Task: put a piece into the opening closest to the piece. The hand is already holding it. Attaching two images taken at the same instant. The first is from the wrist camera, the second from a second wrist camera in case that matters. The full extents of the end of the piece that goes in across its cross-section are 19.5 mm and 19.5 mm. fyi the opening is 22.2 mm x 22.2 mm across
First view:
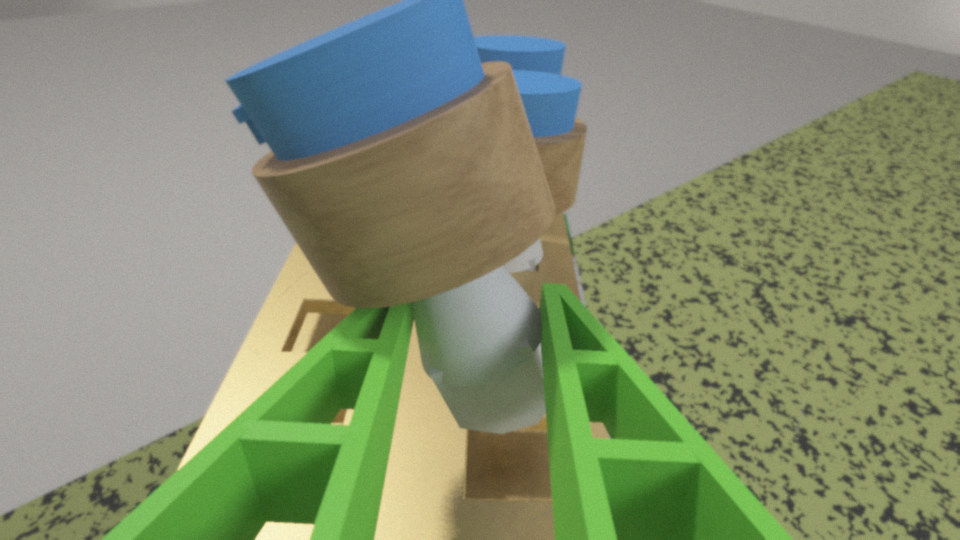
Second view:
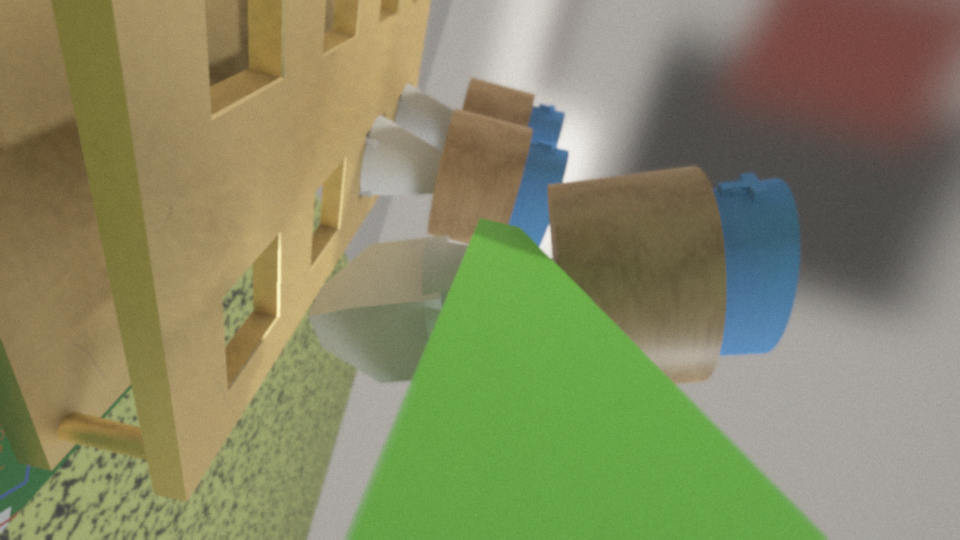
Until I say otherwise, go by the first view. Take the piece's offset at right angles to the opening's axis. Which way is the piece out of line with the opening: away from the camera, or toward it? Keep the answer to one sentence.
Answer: It is out of line away from the camera.
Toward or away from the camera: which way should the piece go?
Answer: Toward the camera
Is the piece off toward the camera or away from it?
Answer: away
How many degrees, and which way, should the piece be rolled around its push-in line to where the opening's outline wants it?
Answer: 4.1° clockwise.
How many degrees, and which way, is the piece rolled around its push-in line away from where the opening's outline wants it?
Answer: 4.1° counterclockwise.
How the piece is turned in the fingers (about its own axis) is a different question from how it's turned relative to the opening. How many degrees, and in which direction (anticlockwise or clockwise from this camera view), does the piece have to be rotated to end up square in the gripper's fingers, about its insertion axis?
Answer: 4.0°, clockwise
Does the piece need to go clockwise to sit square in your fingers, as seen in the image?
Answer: Yes
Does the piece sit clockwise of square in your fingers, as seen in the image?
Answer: No
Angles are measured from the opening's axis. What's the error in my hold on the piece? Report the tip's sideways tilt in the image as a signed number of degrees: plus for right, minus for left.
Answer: 22.2°
